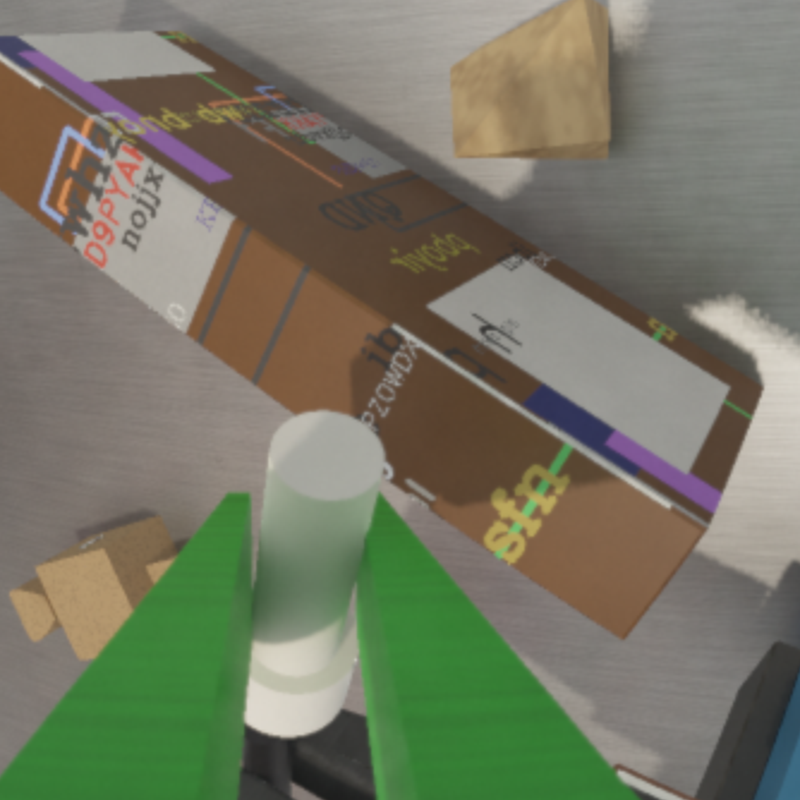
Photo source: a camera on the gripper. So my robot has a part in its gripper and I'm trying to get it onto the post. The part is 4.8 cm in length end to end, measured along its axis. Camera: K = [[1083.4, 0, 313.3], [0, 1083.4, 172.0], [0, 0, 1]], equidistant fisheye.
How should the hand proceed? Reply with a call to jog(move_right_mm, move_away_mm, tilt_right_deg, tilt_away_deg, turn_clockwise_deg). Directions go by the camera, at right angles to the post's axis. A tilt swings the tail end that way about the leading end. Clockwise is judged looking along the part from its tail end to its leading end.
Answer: jog(-3.2, 0.8, -6, 4, 0)
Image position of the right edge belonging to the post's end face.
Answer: (289, 721)
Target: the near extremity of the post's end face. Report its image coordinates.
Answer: (264, 744)
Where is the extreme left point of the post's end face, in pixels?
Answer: (238, 723)
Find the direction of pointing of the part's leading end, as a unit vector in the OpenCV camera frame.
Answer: [-0.10, 0.80, 0.59]
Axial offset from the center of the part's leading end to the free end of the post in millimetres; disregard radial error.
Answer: 12.3 mm
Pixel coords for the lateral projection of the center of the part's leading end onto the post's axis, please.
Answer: (260, 679)
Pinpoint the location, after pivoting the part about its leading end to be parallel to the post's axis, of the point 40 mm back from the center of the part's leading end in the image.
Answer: (277, 485)
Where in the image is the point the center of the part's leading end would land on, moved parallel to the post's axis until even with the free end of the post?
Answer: (287, 726)
